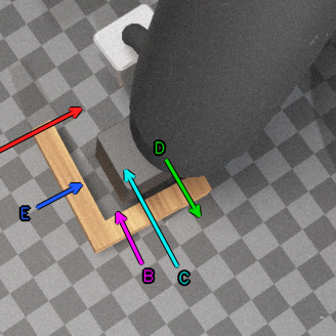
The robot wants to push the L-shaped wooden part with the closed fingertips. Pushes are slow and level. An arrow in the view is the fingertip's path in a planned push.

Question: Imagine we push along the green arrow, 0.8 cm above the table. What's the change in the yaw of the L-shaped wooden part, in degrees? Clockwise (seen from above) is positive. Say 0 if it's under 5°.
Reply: 28
